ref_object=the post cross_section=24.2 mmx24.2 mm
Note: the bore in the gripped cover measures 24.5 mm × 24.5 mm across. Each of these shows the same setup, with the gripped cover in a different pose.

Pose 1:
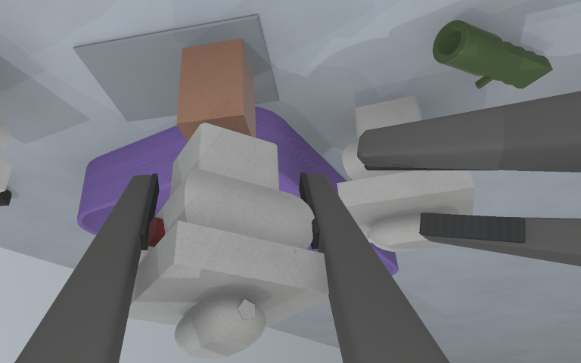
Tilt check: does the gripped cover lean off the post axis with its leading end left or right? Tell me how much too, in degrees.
1 deg right
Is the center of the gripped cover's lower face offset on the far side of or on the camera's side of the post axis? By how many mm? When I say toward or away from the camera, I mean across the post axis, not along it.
4 mm to the camera's side
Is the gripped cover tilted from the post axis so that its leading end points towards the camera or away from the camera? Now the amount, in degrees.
4 deg away

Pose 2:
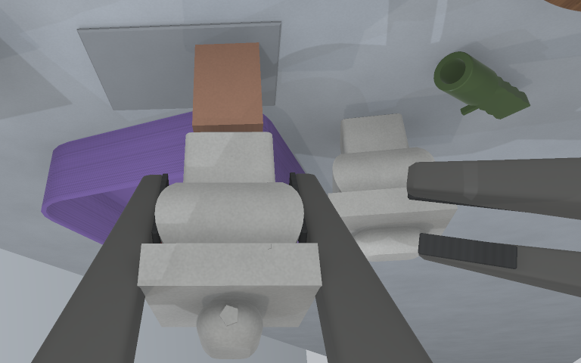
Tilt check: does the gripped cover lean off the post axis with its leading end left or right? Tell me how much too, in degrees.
0 deg
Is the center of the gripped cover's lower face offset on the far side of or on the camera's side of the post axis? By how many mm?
3 mm to the camera's side
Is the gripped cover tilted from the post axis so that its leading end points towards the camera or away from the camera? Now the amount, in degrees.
3 deg away

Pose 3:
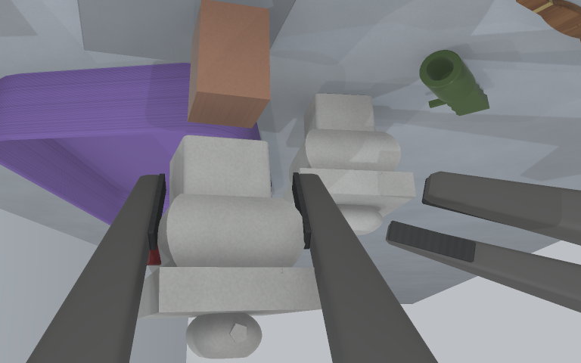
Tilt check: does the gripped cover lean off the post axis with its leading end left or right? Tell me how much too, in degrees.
3 deg left
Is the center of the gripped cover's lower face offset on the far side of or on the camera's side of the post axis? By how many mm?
7 mm to the far side
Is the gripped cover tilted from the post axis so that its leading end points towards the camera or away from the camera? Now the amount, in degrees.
0 deg

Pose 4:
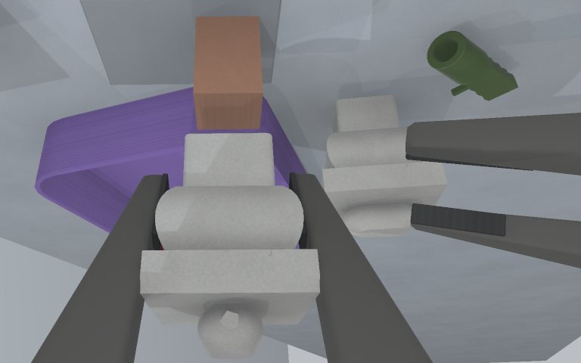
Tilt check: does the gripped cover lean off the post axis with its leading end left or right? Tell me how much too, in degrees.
0 deg
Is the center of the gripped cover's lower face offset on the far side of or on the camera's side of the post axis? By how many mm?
0 mm
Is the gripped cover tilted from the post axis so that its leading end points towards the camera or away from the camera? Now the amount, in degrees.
0 deg

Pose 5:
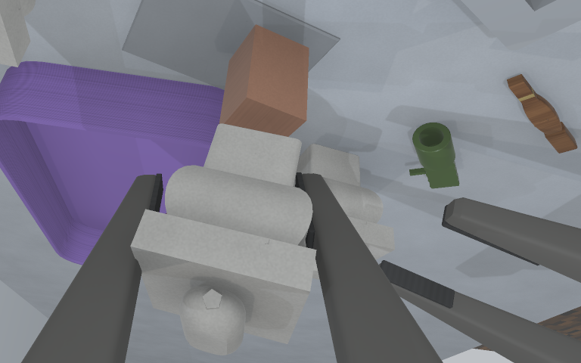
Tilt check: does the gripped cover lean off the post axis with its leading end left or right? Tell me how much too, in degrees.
7 deg right
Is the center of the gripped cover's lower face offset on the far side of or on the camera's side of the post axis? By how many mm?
2 mm to the camera's side
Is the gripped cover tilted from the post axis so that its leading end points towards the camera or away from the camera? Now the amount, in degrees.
3 deg away

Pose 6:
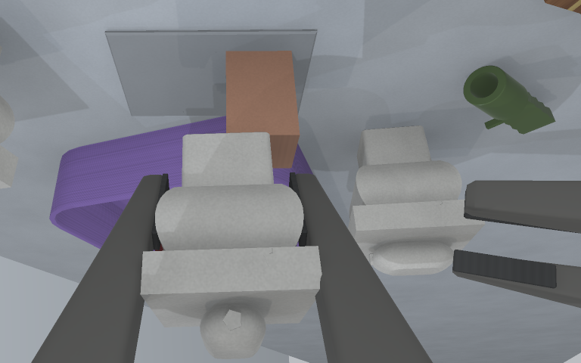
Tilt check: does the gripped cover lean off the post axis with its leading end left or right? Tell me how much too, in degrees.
1 deg left
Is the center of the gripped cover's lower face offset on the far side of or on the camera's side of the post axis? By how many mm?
1 mm to the camera's side
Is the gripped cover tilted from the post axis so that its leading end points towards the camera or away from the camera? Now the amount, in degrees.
0 deg

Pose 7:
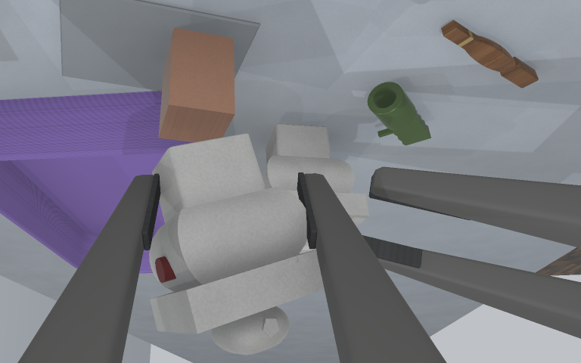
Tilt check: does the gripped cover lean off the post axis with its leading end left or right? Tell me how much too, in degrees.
17 deg left
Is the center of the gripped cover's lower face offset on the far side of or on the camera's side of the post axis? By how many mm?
8 mm to the camera's side
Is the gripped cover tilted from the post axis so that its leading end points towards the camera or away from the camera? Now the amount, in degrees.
13 deg towards

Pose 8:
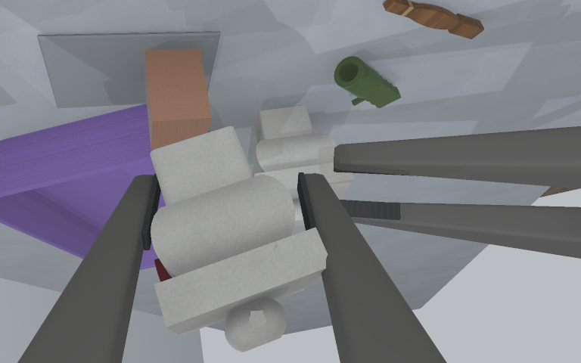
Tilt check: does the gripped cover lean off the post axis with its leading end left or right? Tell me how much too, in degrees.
10 deg left
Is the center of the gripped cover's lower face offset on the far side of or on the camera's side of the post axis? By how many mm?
30 mm to the camera's side
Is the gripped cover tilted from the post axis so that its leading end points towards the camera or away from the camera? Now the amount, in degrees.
3 deg towards
